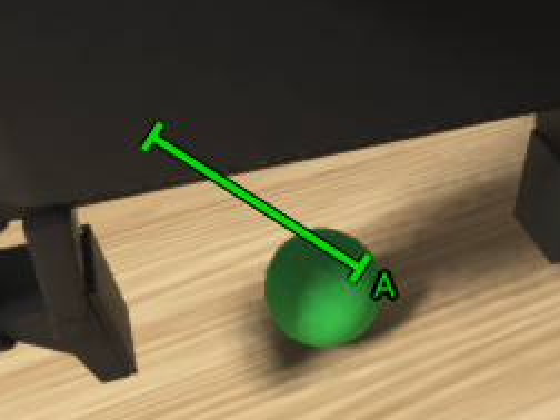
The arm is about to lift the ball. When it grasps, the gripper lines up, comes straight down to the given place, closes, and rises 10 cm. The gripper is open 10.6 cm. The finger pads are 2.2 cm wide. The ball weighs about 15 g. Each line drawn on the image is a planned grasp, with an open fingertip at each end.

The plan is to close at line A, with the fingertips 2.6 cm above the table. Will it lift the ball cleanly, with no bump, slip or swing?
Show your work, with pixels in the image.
Open fingertips: [152, 136] and [359, 268]
Way in: a finger hits the ball at [340, 264].
Answer: No
